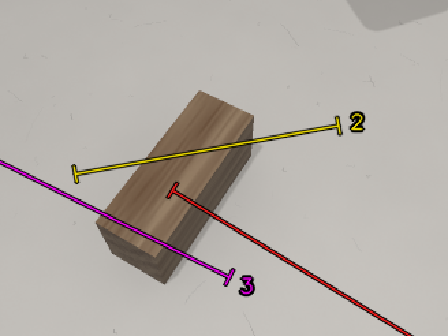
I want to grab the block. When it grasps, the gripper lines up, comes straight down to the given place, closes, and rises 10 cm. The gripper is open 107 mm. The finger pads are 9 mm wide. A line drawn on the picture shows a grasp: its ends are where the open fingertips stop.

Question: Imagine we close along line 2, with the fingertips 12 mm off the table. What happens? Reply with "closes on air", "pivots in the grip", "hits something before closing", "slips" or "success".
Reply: success
